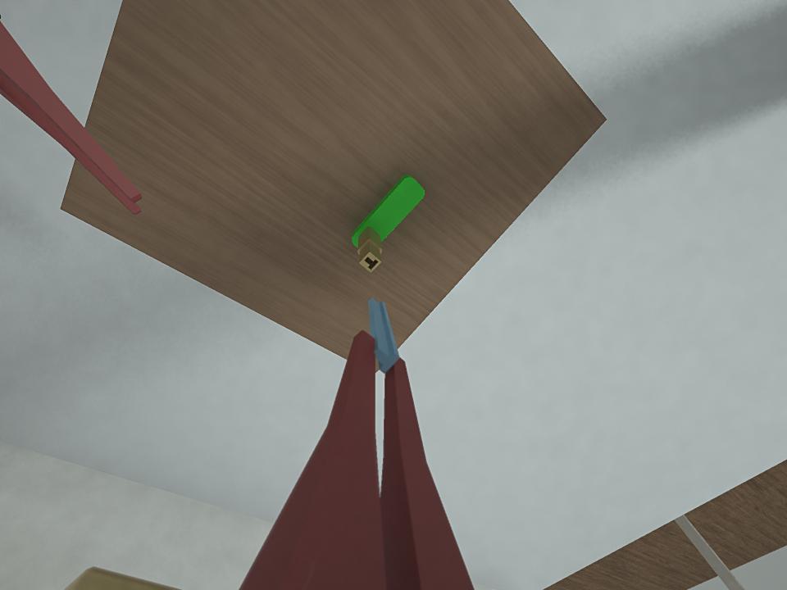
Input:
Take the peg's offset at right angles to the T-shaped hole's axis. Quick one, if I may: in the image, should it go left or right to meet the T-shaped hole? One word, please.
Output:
left
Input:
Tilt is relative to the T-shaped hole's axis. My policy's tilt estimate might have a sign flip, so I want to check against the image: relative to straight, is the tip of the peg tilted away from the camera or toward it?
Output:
The tip is tilted away from the camera.
